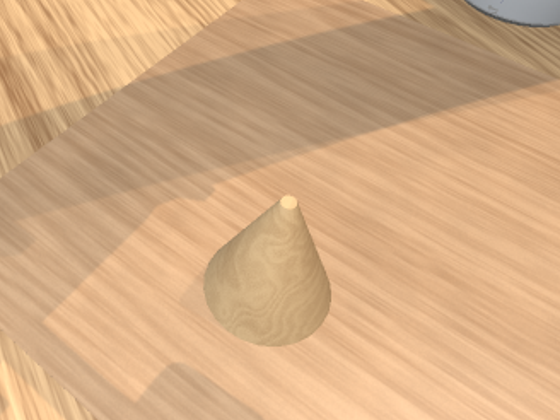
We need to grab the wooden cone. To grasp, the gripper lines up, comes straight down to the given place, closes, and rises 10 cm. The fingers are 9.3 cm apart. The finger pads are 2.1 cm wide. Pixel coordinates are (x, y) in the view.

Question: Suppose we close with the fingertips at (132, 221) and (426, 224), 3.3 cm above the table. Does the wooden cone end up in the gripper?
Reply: Yes.
